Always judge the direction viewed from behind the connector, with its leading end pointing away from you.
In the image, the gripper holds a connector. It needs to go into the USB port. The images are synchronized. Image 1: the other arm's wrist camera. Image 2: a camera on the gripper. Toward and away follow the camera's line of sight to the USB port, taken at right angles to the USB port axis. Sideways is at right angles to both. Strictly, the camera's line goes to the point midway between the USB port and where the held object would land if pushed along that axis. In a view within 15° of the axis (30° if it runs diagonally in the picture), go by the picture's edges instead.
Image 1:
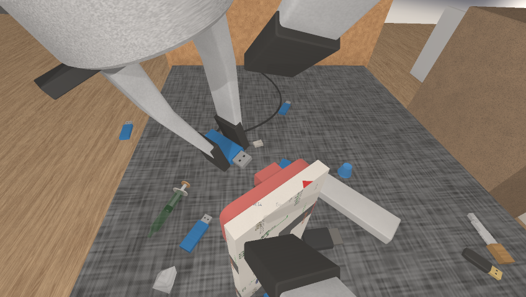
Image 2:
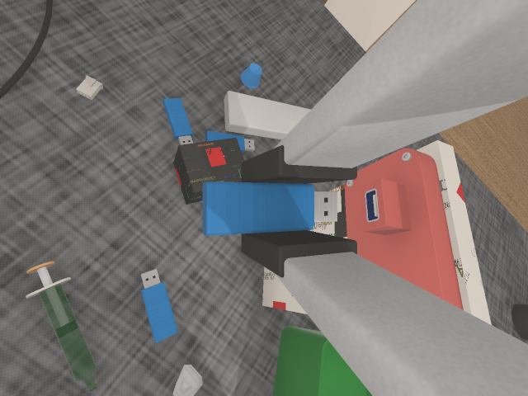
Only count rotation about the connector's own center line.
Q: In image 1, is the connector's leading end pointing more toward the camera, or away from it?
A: Toward
